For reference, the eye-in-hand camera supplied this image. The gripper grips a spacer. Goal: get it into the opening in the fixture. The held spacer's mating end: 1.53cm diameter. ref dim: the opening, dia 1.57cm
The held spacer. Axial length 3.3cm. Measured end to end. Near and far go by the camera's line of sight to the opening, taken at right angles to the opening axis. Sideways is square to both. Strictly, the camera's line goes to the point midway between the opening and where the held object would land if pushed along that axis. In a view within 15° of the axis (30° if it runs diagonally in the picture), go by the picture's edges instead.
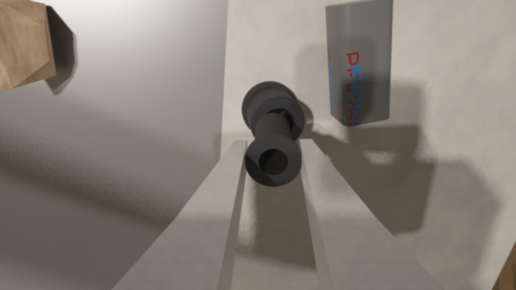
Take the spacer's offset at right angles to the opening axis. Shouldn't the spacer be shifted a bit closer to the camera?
No

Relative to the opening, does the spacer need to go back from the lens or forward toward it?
Back from the lens, 3 mm.

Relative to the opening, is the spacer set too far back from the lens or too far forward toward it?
Too far forward toward the lens, 3 mm.

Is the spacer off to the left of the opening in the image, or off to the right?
It's off to the left.

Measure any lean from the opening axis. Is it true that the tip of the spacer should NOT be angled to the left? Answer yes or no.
no
